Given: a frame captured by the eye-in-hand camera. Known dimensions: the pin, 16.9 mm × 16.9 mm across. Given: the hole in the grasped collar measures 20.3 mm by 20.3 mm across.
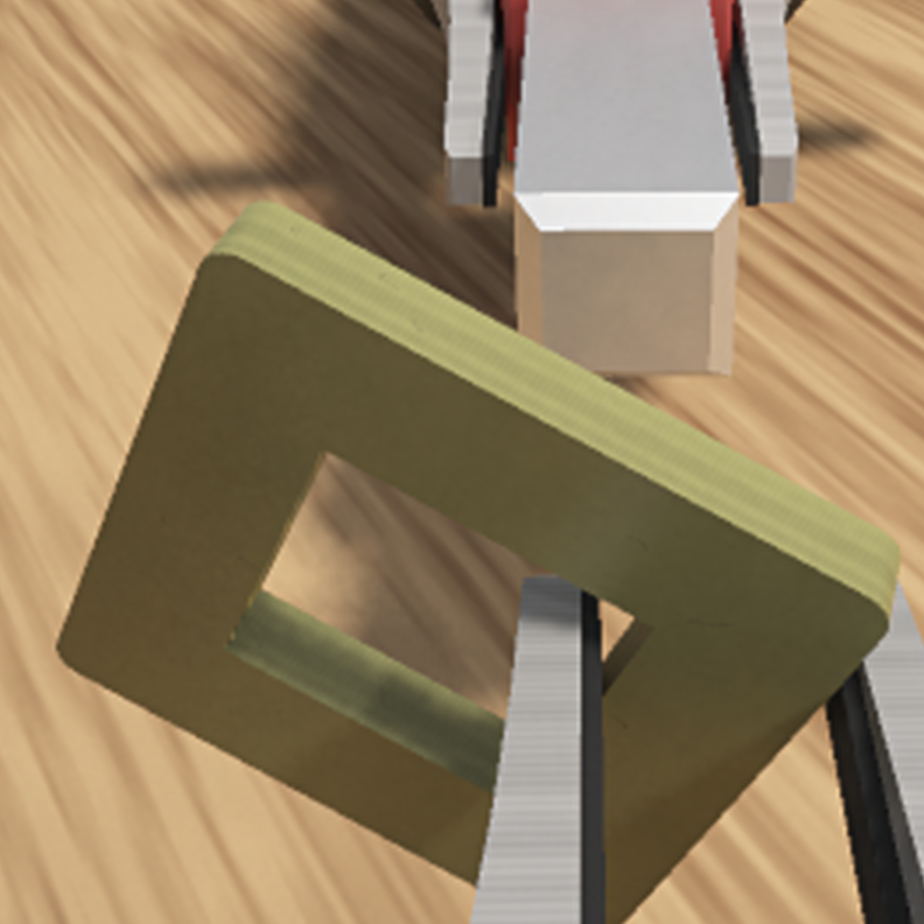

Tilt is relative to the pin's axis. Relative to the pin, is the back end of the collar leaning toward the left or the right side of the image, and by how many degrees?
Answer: Toward the left side, 16 degrees

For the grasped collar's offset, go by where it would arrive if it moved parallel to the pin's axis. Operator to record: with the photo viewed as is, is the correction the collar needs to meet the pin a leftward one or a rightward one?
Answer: Rightward

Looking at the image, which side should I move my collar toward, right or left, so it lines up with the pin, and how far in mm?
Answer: Right, 10.8 mm

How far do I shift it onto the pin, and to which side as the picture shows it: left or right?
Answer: 10.8 mm to the right

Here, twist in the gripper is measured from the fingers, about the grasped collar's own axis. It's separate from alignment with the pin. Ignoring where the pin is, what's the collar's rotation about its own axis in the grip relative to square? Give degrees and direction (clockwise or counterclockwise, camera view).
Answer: 24° clockwise

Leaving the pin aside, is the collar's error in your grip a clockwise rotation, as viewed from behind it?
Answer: Yes

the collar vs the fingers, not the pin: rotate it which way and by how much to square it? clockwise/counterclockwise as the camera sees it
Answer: counterclockwise, 24°

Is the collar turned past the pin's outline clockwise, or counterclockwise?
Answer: clockwise

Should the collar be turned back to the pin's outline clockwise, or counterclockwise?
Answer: counterclockwise

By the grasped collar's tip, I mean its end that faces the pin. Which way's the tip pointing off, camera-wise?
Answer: Toward the camera.
